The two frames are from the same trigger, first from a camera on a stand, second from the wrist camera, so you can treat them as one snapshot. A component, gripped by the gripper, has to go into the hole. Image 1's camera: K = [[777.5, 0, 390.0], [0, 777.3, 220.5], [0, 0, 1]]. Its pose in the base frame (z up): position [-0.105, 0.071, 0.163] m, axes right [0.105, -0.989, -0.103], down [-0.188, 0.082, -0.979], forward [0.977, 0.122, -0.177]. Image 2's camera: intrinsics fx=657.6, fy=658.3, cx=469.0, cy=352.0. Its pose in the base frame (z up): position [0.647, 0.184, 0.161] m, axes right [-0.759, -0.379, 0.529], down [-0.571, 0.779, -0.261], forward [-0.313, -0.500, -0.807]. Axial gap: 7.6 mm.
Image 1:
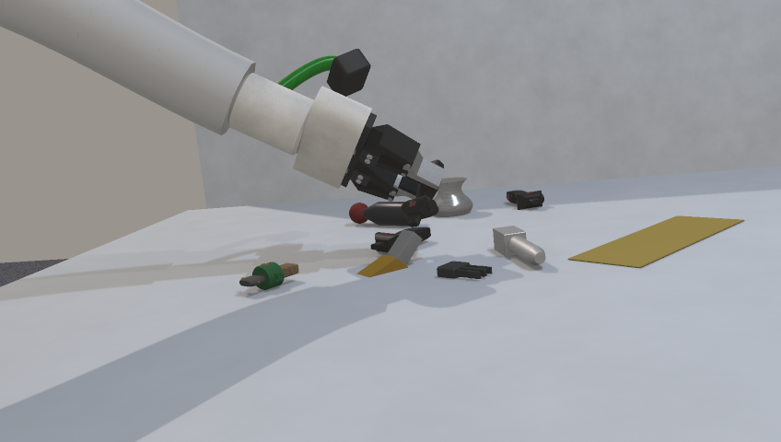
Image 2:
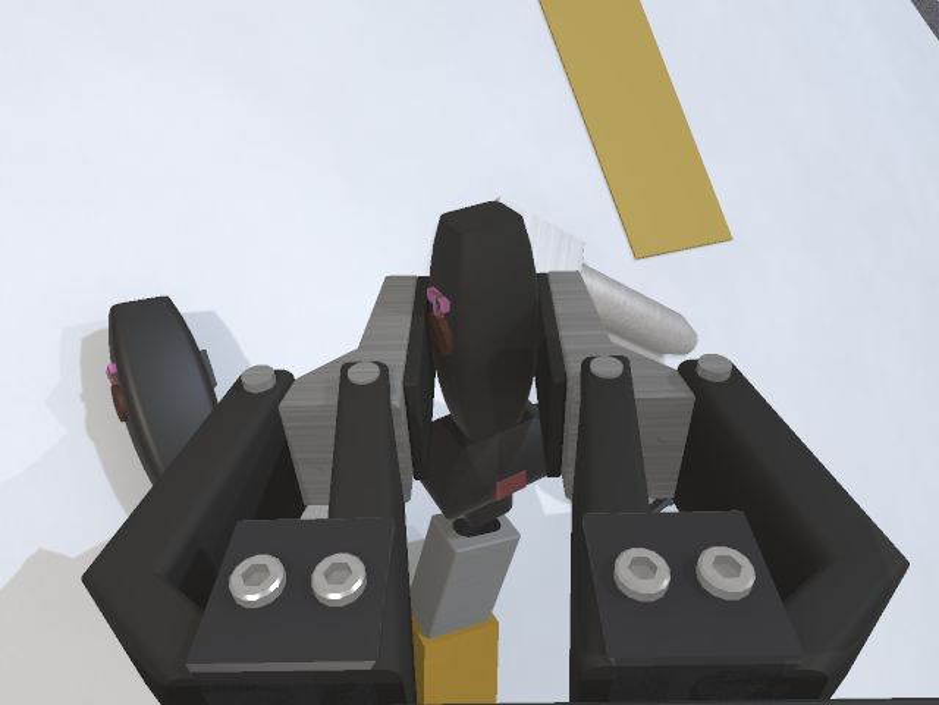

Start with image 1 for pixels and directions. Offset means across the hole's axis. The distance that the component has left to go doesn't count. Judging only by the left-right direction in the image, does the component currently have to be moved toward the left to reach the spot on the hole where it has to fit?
No
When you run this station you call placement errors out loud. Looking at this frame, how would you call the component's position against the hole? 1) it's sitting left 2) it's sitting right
1
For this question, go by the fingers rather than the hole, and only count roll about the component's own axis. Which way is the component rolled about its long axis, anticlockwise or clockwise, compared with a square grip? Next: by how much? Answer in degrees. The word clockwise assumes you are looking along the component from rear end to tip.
Anticlockwise, 30°
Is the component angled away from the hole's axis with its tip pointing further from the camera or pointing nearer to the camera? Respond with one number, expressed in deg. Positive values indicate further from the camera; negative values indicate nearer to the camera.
-16
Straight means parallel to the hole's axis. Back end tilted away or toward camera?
away
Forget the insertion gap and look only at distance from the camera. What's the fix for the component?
Move it away from the camera.
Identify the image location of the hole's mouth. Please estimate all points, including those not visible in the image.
(412, 234)
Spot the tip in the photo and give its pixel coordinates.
(413, 224)
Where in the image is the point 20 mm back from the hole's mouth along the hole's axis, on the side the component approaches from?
(424, 216)
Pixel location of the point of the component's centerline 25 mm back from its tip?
(422, 202)
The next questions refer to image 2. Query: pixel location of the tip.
(488, 511)
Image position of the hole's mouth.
(476, 524)
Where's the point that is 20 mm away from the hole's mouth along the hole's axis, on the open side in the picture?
(499, 457)
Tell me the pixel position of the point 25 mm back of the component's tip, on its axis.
(486, 429)
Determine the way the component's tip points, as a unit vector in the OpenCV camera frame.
[0.03, 0.81, 0.58]
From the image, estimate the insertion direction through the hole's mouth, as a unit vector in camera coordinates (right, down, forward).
[-0.25, 0.87, 0.43]
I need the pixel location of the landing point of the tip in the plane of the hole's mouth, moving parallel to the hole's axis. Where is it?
(479, 536)
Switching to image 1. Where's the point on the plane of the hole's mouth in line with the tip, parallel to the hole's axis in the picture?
(409, 231)
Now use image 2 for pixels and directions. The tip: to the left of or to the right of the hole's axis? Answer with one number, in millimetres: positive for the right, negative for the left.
1.5
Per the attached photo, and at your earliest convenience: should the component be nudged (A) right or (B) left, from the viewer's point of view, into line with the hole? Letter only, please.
B
